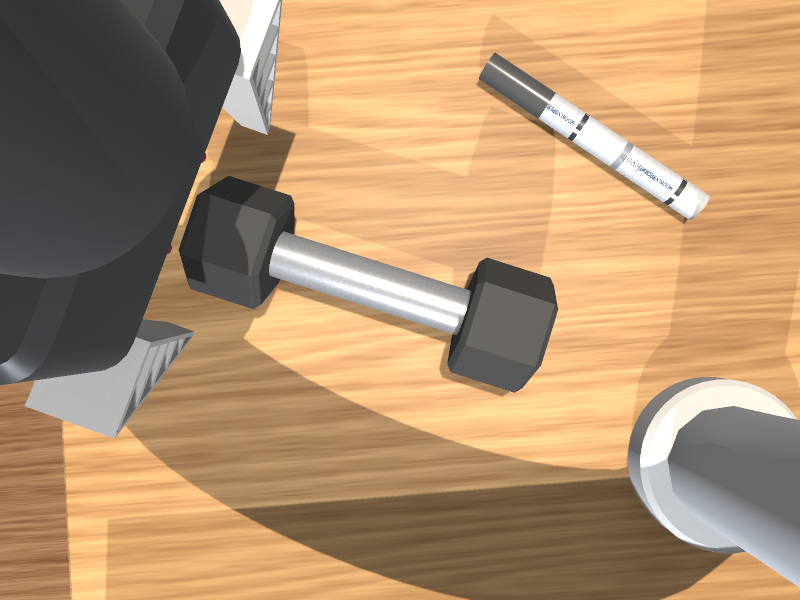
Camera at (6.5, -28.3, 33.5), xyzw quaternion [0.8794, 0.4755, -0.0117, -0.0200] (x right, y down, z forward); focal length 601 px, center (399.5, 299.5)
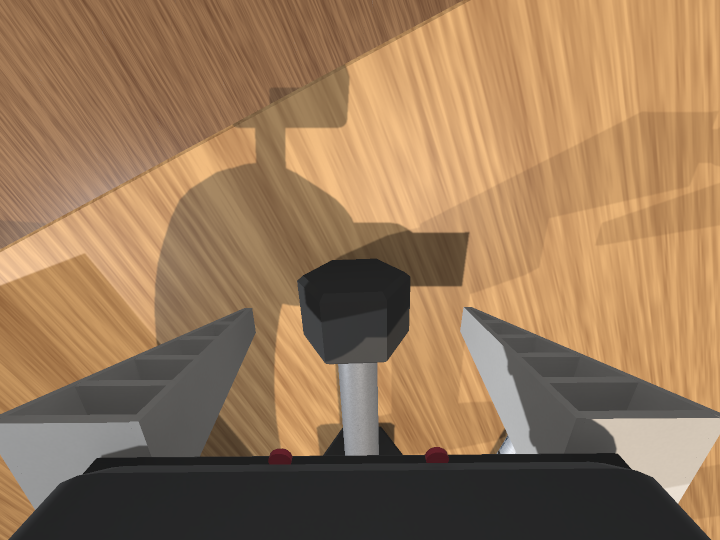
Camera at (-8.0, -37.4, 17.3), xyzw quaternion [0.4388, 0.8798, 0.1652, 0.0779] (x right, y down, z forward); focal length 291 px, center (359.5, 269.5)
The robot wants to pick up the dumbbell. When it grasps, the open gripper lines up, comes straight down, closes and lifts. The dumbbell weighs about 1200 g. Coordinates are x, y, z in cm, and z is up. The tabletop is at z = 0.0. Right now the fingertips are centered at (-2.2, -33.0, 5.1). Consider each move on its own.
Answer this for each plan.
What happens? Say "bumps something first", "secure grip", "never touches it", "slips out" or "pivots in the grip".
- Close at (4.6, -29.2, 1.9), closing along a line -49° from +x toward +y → secure grip
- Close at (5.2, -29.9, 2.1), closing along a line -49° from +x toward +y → secure grip
